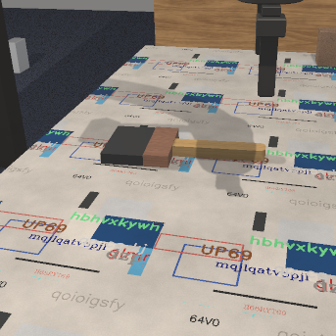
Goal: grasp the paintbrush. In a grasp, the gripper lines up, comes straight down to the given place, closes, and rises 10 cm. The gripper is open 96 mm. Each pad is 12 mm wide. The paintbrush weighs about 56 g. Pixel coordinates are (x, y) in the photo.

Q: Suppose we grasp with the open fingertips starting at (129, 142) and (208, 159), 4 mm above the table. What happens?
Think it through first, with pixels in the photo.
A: Way in: a finger hits the paintbrush at (125, 133).
Answer: A finger hits the paintbrush on the way in.
